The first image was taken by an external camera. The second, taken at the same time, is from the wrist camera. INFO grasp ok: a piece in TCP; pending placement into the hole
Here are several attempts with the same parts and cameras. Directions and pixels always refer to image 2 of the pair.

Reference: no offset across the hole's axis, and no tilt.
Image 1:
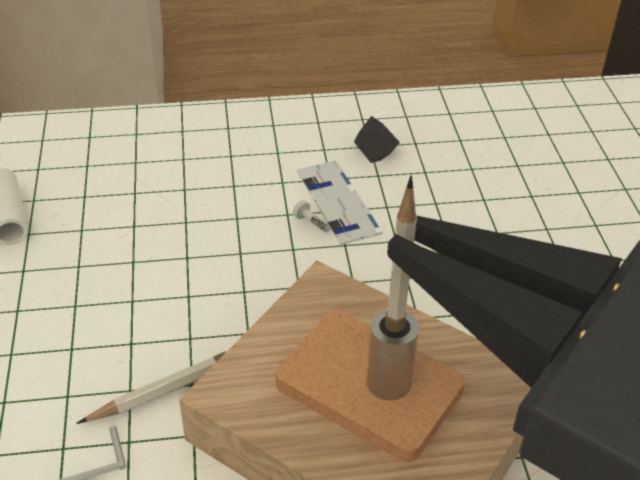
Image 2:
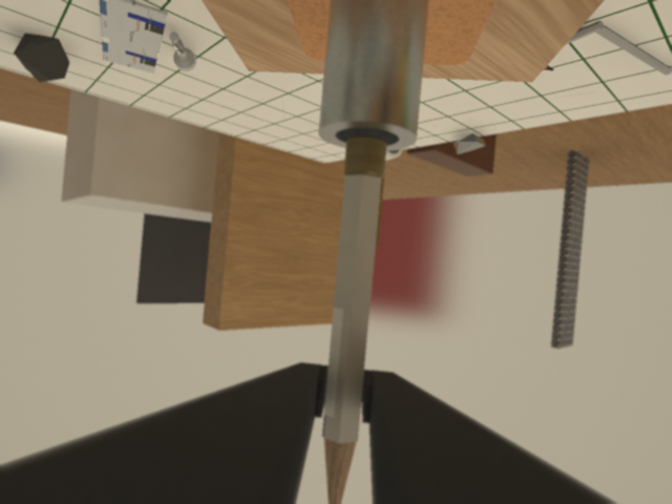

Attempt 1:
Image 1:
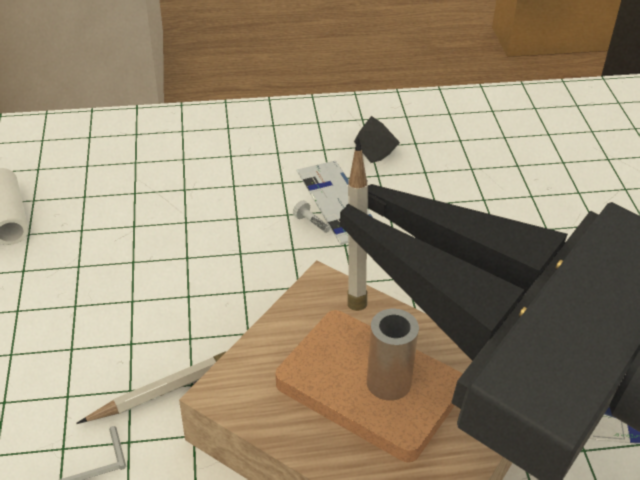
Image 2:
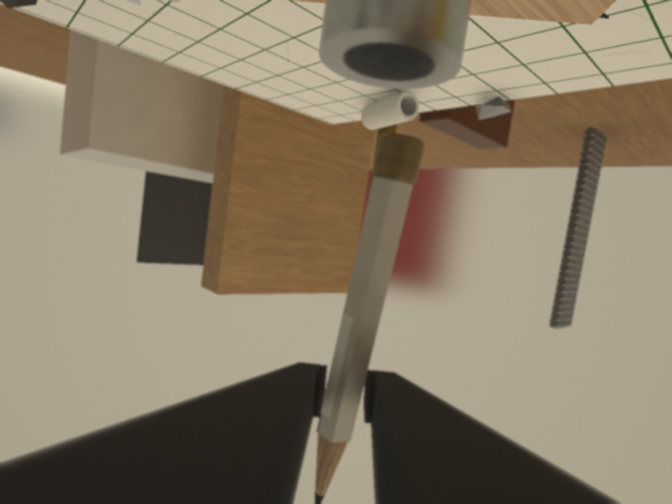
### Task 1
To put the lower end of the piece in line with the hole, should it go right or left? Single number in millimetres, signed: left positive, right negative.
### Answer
+5.2
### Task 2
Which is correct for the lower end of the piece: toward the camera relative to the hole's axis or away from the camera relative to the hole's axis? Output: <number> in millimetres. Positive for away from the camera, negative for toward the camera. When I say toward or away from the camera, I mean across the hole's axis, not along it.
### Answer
+20.7
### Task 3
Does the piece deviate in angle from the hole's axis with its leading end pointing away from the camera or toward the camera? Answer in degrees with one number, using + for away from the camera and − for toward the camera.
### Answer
-5.6
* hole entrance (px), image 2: (388, 63)
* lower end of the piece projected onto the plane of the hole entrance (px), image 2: (408, 102)
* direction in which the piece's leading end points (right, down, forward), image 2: [0.20, -0.96, -0.18]
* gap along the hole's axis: 7.8 mm
